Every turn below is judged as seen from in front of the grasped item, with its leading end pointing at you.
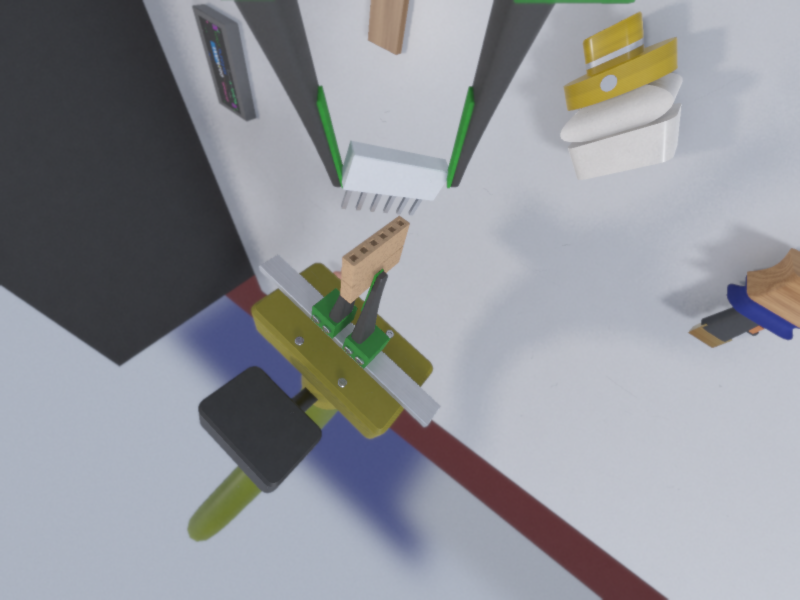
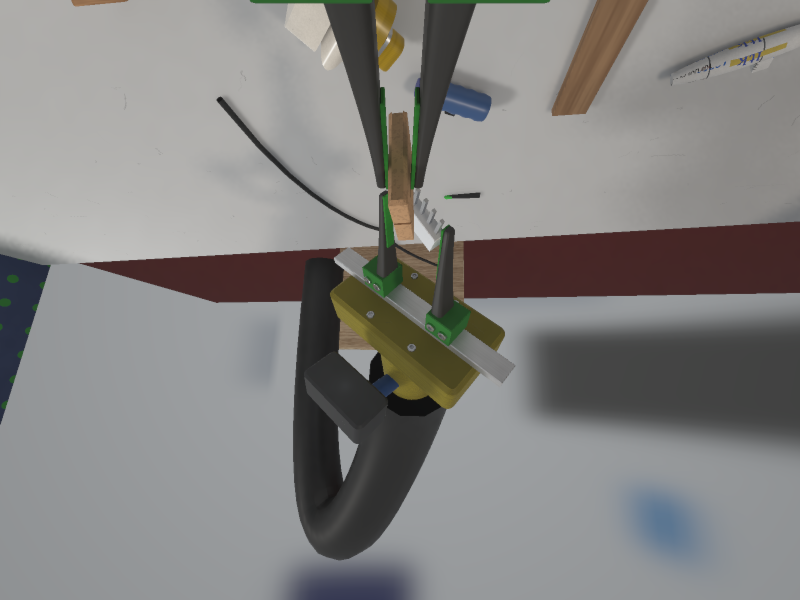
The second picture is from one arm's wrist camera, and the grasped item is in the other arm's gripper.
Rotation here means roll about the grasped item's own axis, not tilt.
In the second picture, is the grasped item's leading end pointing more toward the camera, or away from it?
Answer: Toward
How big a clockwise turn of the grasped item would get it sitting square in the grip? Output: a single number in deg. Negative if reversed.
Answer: -13
